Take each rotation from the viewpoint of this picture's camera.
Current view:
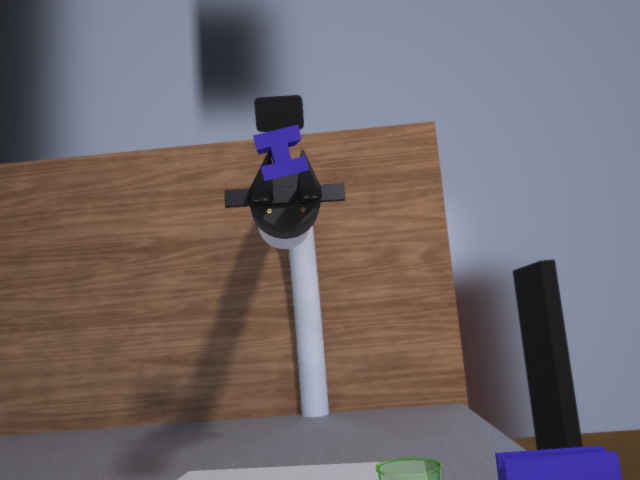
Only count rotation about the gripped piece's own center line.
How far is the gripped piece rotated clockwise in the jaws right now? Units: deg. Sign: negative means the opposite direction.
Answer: -10
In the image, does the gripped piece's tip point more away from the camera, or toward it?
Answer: toward
